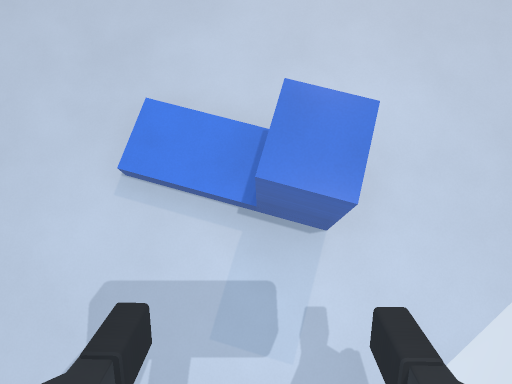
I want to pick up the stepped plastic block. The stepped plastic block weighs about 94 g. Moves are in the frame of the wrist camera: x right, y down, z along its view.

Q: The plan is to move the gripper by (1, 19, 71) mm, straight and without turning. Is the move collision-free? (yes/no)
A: no

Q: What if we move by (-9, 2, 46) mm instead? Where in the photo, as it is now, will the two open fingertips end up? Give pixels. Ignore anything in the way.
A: (163, 287) and (311, 289)

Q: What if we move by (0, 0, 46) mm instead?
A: (184, 281) and (333, 283)

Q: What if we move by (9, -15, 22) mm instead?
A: (195, 256) and (375, 259)
